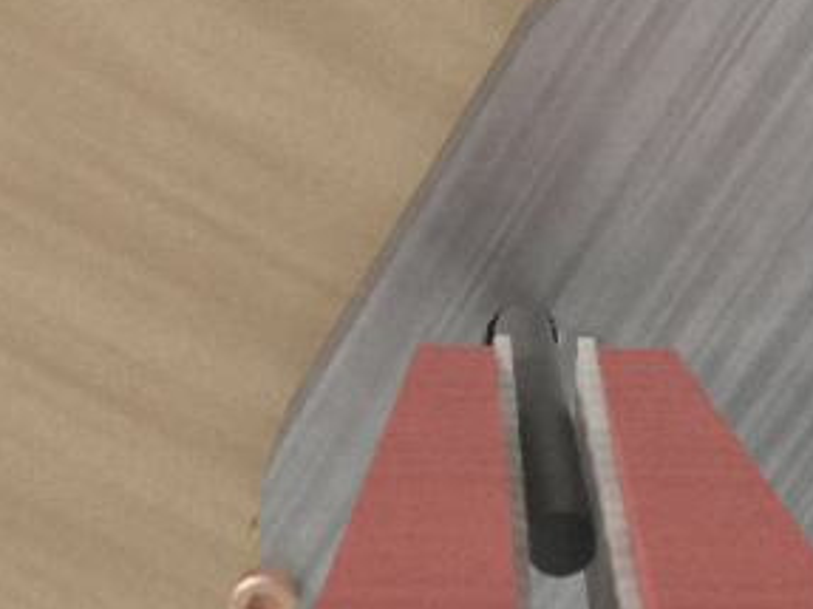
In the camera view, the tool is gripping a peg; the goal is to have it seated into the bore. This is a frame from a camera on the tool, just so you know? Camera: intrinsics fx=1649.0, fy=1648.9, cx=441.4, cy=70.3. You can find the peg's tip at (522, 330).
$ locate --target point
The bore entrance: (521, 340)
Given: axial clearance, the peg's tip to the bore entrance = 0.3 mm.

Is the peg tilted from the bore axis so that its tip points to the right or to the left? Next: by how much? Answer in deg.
left, 2°
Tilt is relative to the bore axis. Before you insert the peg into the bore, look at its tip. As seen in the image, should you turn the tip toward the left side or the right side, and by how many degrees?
The right side, 2 degrees
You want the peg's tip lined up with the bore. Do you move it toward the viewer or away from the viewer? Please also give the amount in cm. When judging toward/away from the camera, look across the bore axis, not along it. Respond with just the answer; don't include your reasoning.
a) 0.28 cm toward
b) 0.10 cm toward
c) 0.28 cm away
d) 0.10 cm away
d
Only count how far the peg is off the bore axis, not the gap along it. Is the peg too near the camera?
Yes
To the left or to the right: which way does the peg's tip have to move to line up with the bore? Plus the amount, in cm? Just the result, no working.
left, 0.02 cm
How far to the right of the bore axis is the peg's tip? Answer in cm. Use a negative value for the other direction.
0.02
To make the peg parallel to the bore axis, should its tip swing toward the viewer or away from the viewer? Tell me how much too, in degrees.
toward, 2°
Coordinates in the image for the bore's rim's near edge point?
(518, 307)
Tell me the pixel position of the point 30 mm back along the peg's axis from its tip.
(558, 531)
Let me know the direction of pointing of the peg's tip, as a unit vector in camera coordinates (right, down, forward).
[-0.02, -0.25, 0.97]
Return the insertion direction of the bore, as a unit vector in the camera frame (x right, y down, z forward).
[0.00, -0.29, 0.96]
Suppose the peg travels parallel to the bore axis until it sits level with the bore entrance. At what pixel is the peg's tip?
(522, 328)
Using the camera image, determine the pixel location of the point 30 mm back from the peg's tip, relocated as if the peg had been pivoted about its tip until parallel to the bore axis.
(546, 550)
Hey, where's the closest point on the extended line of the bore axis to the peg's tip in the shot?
(521, 342)
